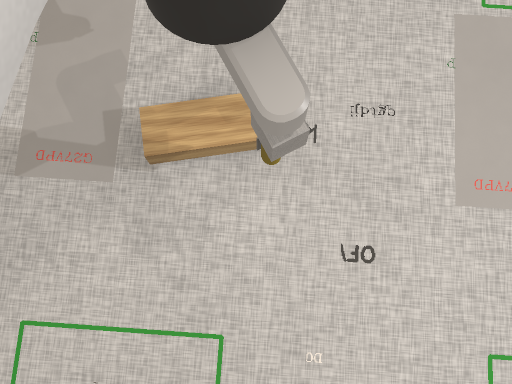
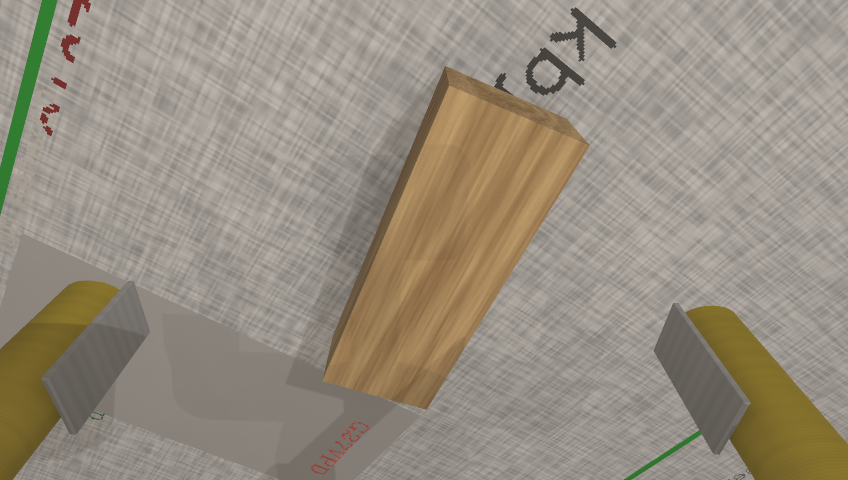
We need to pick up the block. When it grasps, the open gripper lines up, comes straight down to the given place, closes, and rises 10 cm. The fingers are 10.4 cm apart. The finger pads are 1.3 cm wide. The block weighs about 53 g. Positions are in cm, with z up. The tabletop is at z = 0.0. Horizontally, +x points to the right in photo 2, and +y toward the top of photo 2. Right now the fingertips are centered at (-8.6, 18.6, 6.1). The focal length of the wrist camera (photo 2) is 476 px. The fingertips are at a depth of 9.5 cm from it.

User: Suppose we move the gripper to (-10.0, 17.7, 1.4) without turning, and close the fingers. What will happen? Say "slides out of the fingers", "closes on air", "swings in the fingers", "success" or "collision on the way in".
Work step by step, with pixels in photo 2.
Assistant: Open fingertips: (187, 226) and (541, 241)
Their height above the table: 1.4 cm
Way in: clear.
The fingers overlap it by 0.8 cm from their tips.
Width at the pads: 3.9 cm
Once gripped, the pads press on it about 5° from head-on.
Weight: about 53 g
Center of mass: (434, 260), 1.1 cm horizontally from the middle of where it's gripped
The pads can hold that.
Answer: success

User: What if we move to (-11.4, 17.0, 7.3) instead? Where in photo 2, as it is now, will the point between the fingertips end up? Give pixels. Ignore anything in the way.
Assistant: (262, 417)

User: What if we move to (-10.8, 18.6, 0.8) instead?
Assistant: (338, 198)

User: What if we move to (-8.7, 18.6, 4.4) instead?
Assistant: (405, 267)

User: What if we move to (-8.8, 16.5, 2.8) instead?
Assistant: (404, 296)

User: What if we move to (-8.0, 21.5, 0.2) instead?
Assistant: (431, 94)

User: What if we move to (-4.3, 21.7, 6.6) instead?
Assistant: (674, 182)

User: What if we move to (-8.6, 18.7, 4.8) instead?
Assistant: (408, 274)

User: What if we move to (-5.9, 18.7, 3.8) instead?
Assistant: (522, 248)
